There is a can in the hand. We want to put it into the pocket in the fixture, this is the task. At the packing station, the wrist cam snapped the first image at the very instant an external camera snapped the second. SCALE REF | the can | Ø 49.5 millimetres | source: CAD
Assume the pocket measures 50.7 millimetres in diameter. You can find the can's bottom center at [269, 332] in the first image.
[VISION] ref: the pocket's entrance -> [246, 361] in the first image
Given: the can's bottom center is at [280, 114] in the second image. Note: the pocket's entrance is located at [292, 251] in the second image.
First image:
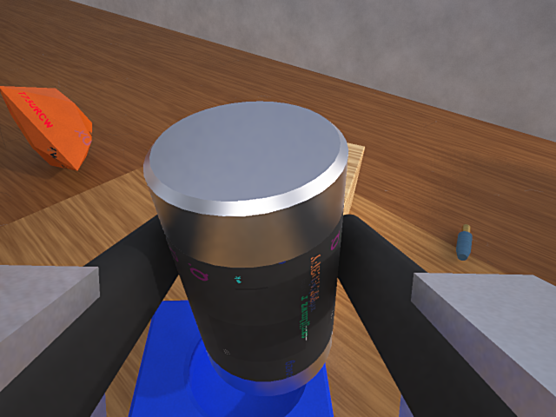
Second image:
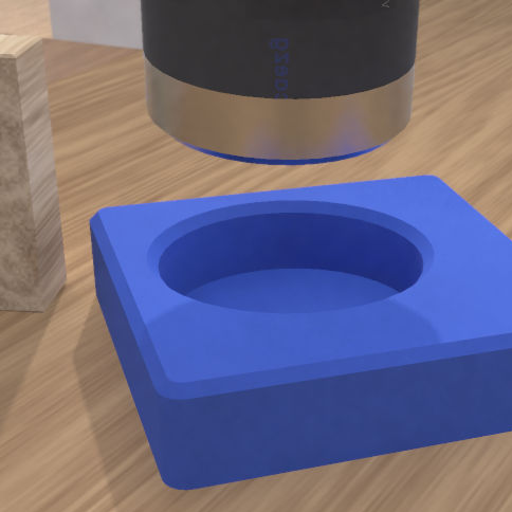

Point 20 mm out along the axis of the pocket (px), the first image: [246, 337]
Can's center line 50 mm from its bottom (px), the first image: [258, 246]
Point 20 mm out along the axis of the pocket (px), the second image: [290, 151]
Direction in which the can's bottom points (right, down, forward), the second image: [-0.07, 0.85, 0.52]
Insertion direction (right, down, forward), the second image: [-0.03, 0.90, 0.44]
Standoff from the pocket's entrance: 24.3 mm
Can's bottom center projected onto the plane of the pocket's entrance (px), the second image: [282, 233]
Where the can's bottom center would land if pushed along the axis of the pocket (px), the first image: [267, 362]
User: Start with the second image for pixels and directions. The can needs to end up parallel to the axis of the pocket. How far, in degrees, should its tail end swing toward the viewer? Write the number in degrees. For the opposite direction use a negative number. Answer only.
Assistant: -6
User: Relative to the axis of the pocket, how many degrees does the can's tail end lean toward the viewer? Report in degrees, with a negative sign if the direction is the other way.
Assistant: 6
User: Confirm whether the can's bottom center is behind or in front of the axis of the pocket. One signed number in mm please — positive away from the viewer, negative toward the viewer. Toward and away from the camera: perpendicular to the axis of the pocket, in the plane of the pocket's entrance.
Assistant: 8.8
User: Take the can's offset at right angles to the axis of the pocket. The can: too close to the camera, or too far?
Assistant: Too far
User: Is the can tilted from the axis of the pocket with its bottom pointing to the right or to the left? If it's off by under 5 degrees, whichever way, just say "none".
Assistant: none
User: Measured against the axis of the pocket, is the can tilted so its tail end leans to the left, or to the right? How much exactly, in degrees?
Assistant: Right, 2 degrees
